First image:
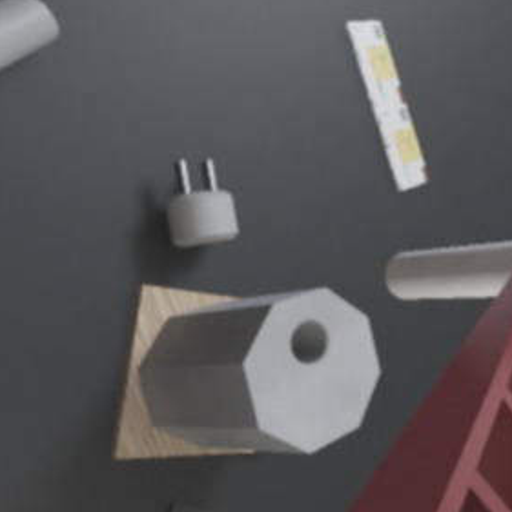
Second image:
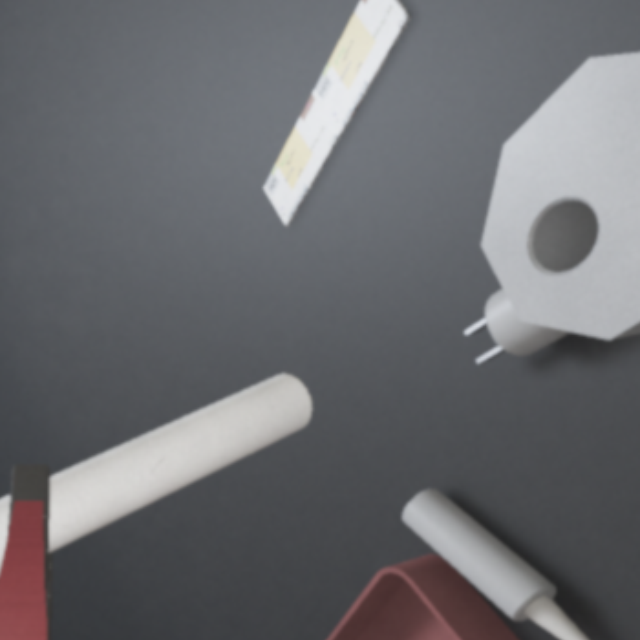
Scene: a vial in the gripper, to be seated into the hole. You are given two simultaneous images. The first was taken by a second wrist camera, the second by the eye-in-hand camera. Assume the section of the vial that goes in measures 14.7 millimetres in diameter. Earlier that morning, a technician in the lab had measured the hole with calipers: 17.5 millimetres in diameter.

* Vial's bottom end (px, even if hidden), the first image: (403, 275)
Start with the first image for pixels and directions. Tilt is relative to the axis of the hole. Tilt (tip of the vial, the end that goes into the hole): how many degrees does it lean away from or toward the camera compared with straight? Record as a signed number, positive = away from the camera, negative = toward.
11.2°
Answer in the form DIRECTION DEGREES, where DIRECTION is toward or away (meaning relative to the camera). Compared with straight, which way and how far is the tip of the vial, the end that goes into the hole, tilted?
away 11.2
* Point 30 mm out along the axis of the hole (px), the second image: (477, 249)
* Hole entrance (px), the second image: (561, 237)
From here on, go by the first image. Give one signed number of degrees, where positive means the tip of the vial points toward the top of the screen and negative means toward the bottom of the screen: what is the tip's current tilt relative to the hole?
3.0
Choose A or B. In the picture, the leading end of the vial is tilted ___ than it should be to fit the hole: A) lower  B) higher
B
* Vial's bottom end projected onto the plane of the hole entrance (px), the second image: (517, 354)
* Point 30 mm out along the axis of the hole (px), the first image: (361, 338)
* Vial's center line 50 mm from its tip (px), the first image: (507, 269)
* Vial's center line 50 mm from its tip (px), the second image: (133, 475)
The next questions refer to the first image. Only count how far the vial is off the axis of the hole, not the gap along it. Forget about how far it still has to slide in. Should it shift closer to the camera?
No
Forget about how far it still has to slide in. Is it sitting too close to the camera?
Yes
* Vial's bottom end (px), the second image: (291, 401)
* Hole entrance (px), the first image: (310, 342)
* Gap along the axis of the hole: 79.3 mm
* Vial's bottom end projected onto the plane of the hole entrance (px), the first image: (253, 296)
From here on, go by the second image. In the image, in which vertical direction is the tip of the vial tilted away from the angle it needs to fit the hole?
Up
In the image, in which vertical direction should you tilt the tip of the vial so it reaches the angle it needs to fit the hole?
Down
